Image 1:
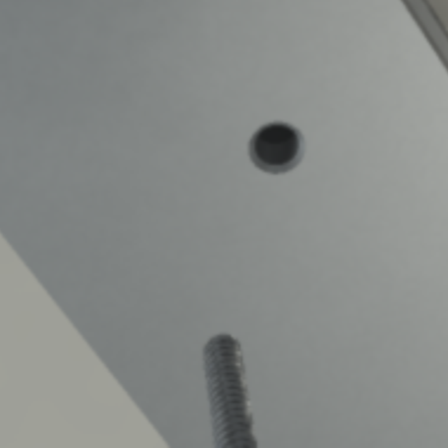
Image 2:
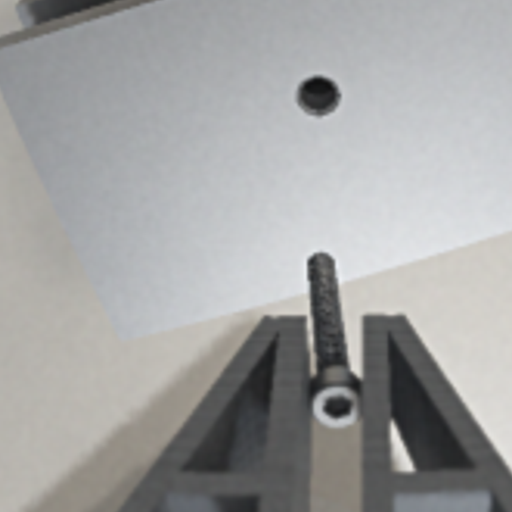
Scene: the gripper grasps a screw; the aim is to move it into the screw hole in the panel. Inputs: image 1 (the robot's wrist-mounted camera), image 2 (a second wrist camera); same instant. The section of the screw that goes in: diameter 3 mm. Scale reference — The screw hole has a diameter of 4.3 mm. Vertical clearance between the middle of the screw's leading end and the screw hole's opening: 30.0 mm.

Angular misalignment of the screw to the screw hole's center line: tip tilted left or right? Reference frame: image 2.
Left
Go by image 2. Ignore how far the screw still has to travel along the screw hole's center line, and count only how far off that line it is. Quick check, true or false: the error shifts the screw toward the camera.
False
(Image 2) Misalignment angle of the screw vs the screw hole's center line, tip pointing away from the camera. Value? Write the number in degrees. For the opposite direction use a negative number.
5
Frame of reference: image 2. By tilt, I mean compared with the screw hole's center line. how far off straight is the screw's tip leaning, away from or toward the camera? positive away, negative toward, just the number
+5°
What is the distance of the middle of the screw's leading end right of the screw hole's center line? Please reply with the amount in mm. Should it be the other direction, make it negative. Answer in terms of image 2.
0
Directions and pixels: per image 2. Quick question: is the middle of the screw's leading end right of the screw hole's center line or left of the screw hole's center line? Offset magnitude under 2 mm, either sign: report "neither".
neither
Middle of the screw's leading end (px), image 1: (221, 349)
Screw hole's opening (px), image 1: (277, 147)
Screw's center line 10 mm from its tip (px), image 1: (233, 435)
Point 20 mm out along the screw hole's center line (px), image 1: (284, 260)
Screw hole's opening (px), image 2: (318, 96)
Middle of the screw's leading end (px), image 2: (320, 263)
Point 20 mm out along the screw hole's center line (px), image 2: (318, 172)
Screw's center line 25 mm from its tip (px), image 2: (336, 397)
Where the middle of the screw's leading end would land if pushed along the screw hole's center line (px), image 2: (320, 135)
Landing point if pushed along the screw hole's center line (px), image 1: (222, 163)
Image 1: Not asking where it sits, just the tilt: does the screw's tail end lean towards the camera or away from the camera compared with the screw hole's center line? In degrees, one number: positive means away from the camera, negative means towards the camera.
2
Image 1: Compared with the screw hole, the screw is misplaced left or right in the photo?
Left
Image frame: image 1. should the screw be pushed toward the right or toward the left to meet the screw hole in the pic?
toward the right
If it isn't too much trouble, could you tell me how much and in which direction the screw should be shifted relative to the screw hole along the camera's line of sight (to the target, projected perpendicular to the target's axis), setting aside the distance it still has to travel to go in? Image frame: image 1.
1 mm toward the camera
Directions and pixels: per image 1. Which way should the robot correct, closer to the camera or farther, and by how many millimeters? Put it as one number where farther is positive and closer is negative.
-1 mm
